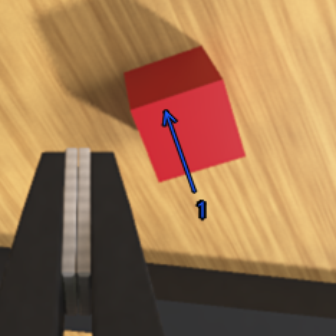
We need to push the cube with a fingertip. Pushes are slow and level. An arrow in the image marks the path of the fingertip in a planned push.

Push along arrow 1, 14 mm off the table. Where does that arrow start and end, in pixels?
From (194, 191) to (165, 112)

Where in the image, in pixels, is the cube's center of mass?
(181, 111)

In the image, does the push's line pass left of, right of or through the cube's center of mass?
Left of it

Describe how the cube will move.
It slides, and turns clockwise by about 25° (seen from above).
